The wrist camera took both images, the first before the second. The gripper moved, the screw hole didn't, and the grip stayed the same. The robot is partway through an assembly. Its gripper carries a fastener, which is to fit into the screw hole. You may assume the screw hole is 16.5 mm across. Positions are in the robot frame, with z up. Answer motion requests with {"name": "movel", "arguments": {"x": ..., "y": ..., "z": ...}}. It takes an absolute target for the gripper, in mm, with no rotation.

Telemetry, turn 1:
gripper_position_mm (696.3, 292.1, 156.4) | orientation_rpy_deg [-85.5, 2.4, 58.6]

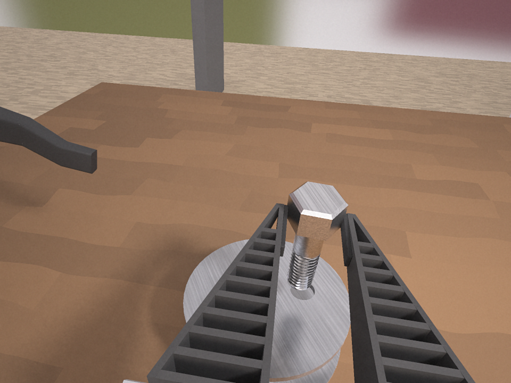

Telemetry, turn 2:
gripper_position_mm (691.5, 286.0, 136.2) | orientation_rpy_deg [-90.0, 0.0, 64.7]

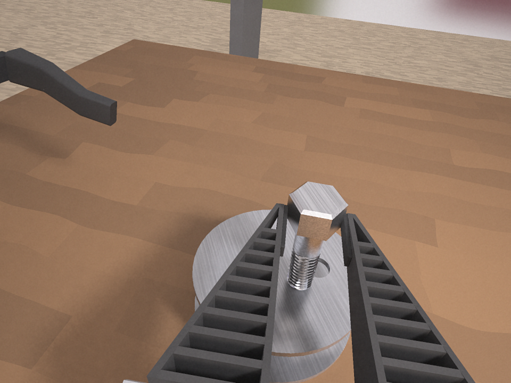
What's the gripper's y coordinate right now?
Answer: 286.0 mm
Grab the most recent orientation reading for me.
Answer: [-90.0, 0.0, 64.7]
